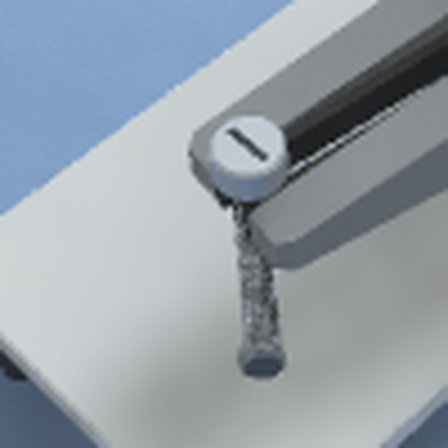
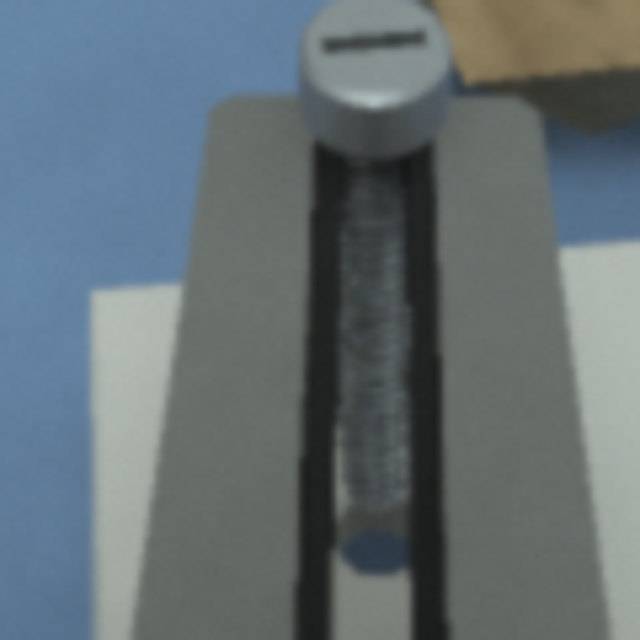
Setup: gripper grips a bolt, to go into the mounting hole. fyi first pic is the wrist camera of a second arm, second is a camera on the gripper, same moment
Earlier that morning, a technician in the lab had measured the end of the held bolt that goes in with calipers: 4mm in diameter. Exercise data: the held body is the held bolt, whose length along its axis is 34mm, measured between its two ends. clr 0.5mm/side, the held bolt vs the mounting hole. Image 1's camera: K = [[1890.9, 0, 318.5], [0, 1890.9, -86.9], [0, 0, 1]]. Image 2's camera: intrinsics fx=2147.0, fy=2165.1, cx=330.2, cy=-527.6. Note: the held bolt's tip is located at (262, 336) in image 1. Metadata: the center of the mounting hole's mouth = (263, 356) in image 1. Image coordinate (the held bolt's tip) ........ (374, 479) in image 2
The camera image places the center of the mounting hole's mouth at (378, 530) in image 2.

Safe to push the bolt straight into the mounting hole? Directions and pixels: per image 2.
Yes. It's lined up and straight, so push it straight in.
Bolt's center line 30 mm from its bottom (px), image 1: (249, 168)
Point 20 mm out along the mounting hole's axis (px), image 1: (255, 252)
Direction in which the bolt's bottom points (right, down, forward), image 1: [0.02, 0.70, 0.71]
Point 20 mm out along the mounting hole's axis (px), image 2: (380, 297)
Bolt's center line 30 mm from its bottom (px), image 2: (374, 99)
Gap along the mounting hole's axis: 4.5 mm
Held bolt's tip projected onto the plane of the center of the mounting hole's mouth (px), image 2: (374, 528)
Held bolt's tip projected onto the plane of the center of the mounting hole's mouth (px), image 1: (263, 359)
